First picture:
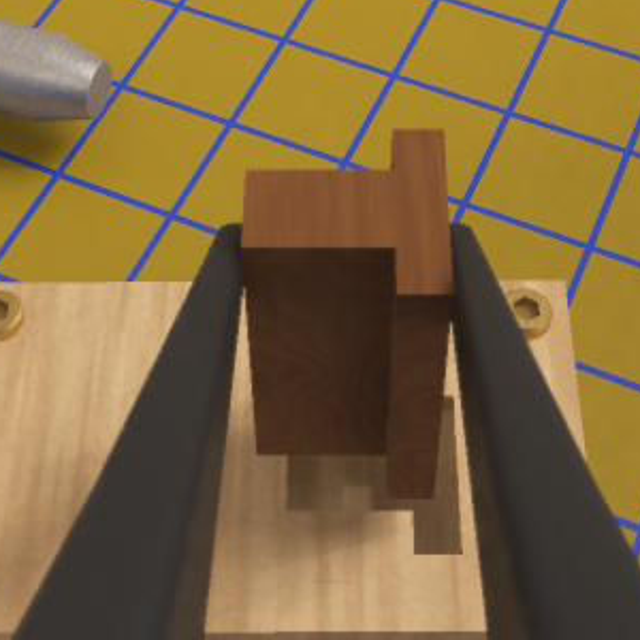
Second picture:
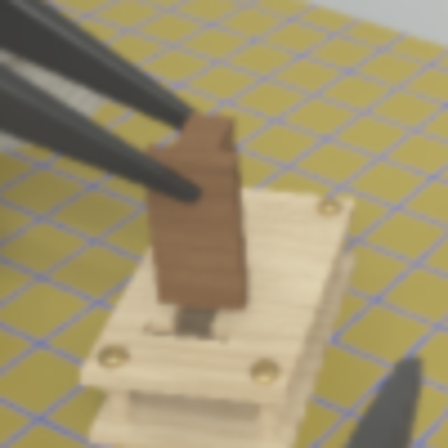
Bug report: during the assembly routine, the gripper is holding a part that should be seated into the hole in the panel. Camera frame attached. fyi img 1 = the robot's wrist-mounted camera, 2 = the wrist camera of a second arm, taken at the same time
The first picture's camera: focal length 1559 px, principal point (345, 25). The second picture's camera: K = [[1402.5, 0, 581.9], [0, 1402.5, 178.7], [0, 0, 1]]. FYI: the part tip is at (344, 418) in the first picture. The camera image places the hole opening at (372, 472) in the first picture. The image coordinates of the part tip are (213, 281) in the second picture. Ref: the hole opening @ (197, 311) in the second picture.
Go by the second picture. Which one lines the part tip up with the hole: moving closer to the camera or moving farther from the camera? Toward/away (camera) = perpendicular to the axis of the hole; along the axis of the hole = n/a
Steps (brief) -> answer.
The second picture: tip at (213, 281), hole at (197, 311)
The first picture: tip at (344, 418), hole at (372, 472)
Let g be the gap along the axis, d the offset away from the second picture's camera, and s the offset to the right in the second picture
s ≈ 4.1 mm
In the second picture it looks 6.3 mm out along the axis: 0.79 g + 0.61 d = 6.3
In the first picture it looks -3.2 mm across the axis (right is positive): -0.93 d - 0.36 s = -3.2
Solving: g = 6.5 mm, d = 1.9 mm
So: closer
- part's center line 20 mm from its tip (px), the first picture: (345, 320)
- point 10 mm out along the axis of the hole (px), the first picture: (372, 428)
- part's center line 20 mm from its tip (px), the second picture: (206, 210)
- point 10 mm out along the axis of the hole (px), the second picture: (194, 276)
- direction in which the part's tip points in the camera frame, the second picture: [-0.07, 0.83, 0.55]
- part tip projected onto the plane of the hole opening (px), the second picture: (215, 304)
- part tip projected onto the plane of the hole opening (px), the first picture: (344, 446)
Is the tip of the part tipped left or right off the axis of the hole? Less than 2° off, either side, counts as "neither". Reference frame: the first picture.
neither
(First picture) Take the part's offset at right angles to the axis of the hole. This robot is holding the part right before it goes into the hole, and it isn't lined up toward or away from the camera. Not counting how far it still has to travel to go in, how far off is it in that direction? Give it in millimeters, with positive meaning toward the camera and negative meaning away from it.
-3.2 mm
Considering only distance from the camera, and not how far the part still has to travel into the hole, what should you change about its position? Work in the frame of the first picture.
Move it closer to the camera
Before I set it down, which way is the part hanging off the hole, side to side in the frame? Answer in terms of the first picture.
Left
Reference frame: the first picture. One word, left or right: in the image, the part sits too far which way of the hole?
left
